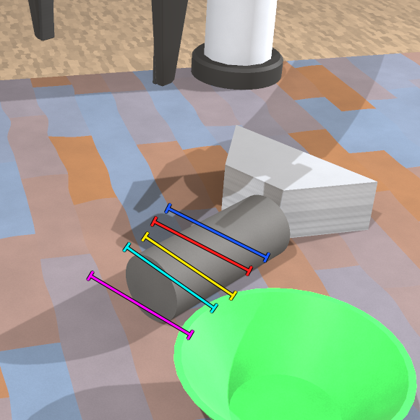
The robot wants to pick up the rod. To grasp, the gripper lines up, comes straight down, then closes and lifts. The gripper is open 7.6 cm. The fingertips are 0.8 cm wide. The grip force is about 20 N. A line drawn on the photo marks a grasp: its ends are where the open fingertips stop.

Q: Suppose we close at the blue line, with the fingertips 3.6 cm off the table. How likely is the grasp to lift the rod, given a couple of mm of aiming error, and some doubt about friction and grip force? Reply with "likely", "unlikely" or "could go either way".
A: unlikely
